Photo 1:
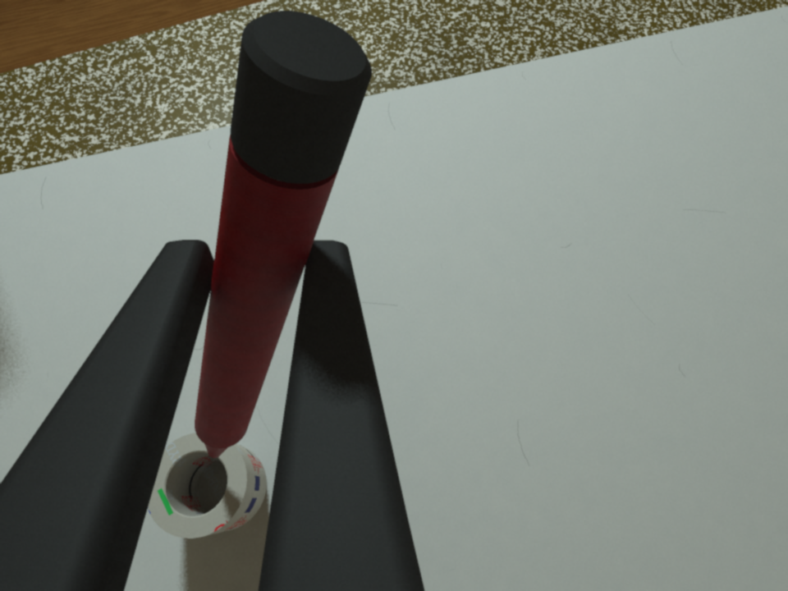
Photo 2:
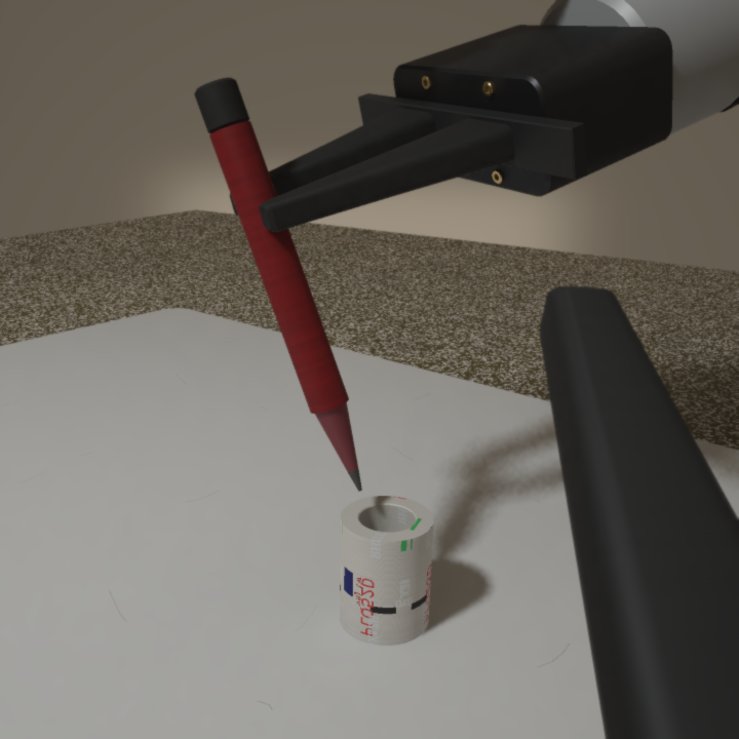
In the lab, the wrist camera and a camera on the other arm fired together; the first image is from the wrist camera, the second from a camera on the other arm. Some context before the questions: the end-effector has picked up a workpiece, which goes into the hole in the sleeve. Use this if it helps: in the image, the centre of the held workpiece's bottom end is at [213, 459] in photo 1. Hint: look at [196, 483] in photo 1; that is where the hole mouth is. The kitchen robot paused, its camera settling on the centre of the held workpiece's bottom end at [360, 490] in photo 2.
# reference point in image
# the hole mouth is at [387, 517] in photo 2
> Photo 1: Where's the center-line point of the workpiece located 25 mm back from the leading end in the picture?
[219, 431]

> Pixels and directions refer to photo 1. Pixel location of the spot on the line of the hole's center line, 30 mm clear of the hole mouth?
[164, 479]

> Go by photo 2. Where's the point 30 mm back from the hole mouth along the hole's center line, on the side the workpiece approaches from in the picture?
[389, 436]

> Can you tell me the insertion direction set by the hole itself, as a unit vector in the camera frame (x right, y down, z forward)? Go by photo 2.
[-0.02, 0.95, 0.31]

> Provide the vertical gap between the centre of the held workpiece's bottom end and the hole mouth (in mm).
9

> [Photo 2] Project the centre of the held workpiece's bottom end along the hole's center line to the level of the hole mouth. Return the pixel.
[359, 514]

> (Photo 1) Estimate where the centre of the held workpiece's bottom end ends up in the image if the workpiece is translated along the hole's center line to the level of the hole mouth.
[220, 461]

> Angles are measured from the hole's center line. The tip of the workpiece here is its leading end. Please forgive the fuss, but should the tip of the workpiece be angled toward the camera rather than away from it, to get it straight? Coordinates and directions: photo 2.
No

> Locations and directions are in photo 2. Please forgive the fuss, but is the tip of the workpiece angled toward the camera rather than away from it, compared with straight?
Yes

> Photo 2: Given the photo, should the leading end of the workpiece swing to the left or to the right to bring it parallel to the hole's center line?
left

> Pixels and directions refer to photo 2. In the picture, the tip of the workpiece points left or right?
right

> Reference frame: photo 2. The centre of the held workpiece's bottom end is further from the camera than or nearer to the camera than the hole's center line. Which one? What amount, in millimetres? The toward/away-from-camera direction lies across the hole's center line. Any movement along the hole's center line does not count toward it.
2 mm further

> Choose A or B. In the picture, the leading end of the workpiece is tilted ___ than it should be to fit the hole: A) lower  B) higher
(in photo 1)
A

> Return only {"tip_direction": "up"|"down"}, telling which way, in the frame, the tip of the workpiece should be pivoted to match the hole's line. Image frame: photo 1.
{"tip_direction": "up"}
